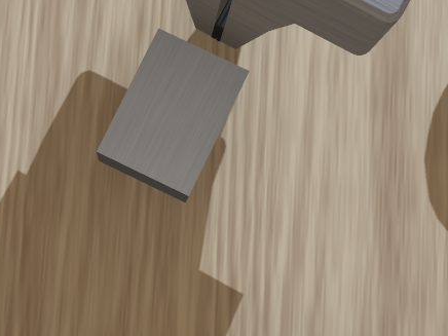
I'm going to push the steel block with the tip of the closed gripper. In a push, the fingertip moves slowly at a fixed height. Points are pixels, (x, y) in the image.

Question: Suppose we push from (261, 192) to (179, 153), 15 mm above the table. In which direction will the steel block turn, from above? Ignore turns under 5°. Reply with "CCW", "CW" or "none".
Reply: CW
